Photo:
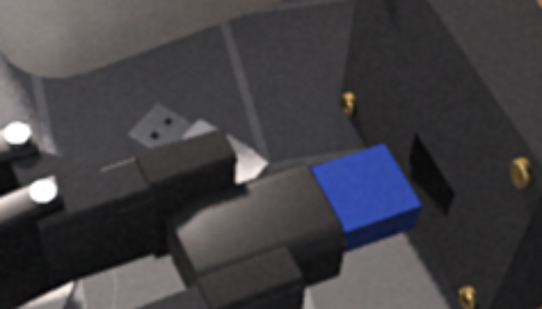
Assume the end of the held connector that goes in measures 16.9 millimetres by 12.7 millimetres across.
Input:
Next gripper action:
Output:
It's lined up and straight, so guide it straight in.
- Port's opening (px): (429, 181)
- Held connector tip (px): (398, 192)
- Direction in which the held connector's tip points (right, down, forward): [0.91, -0.35, 0.20]
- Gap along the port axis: 7.4 mm
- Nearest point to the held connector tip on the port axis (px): (398, 192)
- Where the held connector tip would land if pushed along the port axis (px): (429, 181)
